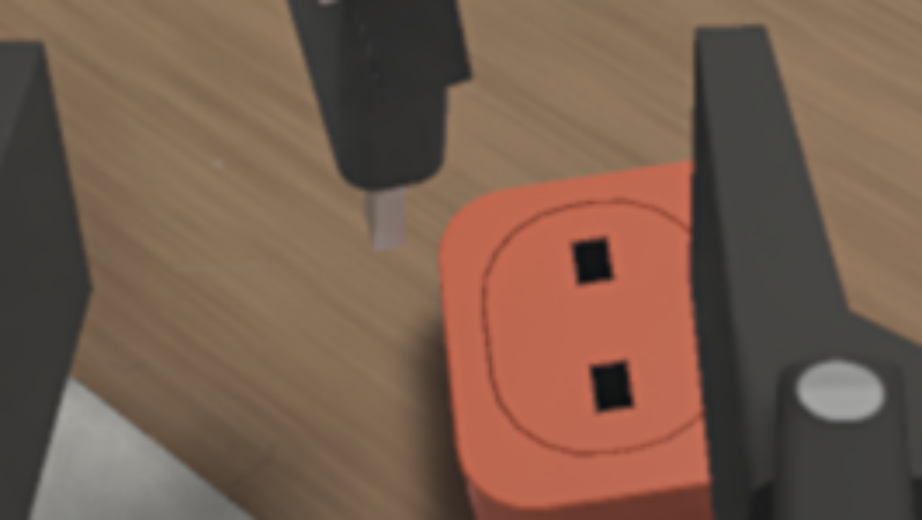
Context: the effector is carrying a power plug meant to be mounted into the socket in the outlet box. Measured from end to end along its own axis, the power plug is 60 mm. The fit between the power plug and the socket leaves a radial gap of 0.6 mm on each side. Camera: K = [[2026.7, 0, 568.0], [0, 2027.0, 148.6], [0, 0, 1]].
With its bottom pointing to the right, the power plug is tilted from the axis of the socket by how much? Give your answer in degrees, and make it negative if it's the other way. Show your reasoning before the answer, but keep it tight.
Bottom at [363, 164]
20 mm back along its center line: [363, 74]
If it were straight, that would be at [336, 74]
The difference has a component of 26.2 px to the right
At about 7.88 px/mm, that's 26.2 / 7.88 = 3.3 mm
Its rear end leans asin(3.3 / 20) = 9° that way, so its bottom points to the left
Answer: -9
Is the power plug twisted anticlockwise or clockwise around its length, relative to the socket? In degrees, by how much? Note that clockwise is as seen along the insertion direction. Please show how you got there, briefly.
Across its bottom, its midline runs from [349, 167] to [378, 161]
Matched to the socket, that would run from [348, 165] to [378, 163]
So it's rolled about 10° anticlockwise
Answer: Anticlockwise, 10°
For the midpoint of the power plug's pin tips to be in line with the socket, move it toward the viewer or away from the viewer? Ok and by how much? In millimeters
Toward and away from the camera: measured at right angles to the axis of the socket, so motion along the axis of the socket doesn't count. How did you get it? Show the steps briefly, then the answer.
Bottom at [363, 164], socket at [601, 322]
Gap along the axis ≈ 39.8 mm
Pushed straight in, it lands at [409, 315]
Its miss has a component of 50.2 px away from the viewer
Scale that way ≈ 5.69 px/mm
Offset = 50.2 / 5.69 = 8.8 mm
Answer: Toward, 8.8 mm
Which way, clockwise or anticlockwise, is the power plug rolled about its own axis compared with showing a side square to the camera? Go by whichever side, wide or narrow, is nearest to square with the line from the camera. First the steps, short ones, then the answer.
Across its bottom, its midline runs from [349, 167] to [378, 161]
Square to the camera, that would run from [348, 164] to [378, 164]
So it's rolled about 14° anticlockwise
Answer: Anticlockwise
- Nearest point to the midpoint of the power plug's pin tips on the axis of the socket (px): [578, 170]
